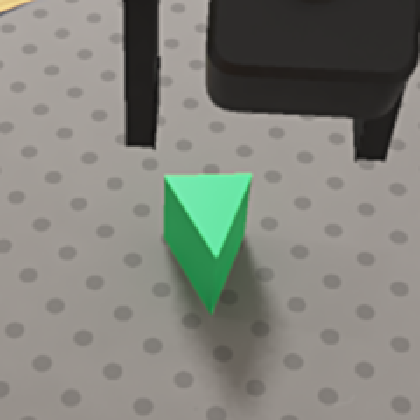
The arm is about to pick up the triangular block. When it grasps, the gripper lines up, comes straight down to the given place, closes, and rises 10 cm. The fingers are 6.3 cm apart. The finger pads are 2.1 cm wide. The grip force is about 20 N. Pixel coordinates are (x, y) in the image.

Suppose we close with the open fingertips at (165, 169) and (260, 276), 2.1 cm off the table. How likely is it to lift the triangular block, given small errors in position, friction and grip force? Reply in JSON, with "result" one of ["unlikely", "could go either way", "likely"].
{"result": "could go either way"}
